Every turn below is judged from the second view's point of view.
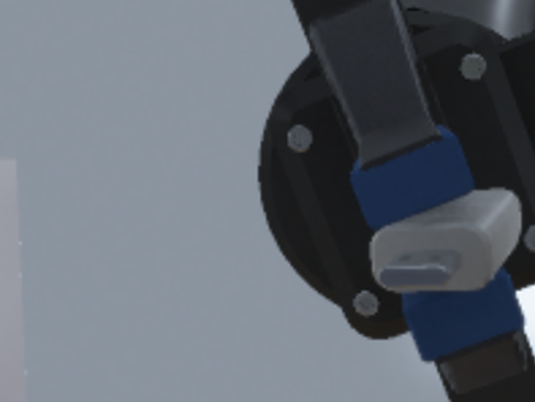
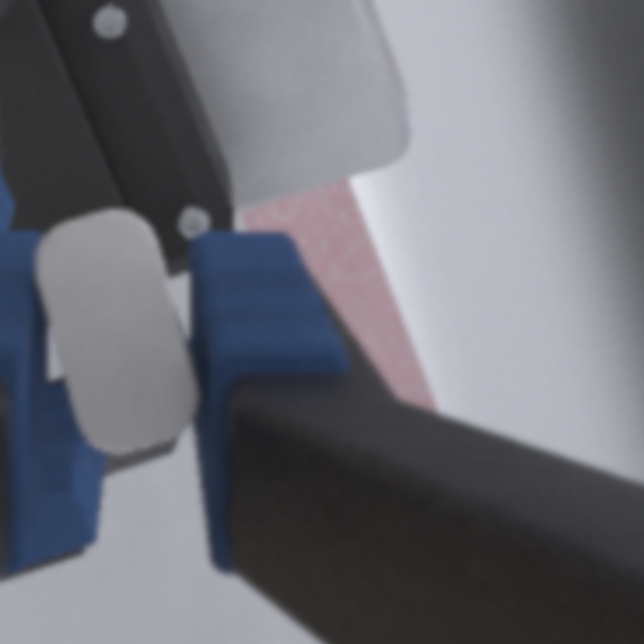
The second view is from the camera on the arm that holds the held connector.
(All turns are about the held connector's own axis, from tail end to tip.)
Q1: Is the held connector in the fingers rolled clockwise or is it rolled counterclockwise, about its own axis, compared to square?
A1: counterclockwise

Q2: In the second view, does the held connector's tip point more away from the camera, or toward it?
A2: away
